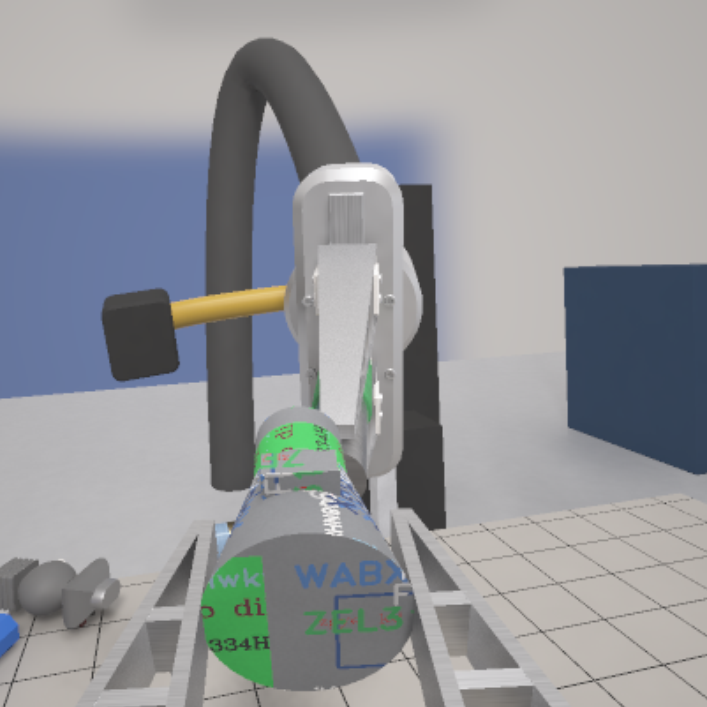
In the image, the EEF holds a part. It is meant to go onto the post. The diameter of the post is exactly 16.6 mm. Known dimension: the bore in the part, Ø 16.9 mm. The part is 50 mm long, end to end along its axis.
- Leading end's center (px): (298, 442)
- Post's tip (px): (335, 479)
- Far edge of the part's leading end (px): (293, 476)
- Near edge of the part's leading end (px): (303, 405)
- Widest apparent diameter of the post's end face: 63 px
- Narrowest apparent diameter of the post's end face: 54 px
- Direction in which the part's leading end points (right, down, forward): [-0.02, -0.37, 0.93]
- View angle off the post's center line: 33°
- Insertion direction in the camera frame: [0.13, -0.27, 0.96]
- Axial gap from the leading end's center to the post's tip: 0.0044 m
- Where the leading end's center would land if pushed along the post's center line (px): (300, 433)
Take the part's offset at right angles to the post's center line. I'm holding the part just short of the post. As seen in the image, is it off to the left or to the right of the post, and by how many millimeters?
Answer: To the left, 10.9 mm
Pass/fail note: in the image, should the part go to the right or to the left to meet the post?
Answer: To the right
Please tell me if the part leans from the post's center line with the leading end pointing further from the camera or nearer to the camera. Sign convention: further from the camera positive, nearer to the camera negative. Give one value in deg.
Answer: -5
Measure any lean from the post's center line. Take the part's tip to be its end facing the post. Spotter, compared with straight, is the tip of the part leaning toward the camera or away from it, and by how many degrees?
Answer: Toward the camera, 5°
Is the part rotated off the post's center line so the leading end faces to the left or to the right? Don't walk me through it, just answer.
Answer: Left
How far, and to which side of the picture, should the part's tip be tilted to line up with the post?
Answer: 9° to the right
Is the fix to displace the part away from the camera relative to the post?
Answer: Yes
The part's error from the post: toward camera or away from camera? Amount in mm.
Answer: Toward camera, 11.8 mm.
